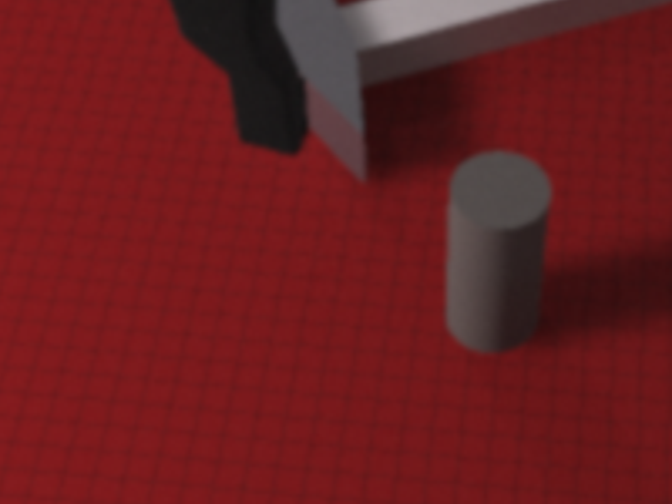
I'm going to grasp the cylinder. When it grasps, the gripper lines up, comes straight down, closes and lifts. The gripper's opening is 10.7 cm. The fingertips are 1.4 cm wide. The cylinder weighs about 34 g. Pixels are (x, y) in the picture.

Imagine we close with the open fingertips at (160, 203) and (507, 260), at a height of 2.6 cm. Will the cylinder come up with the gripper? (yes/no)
no
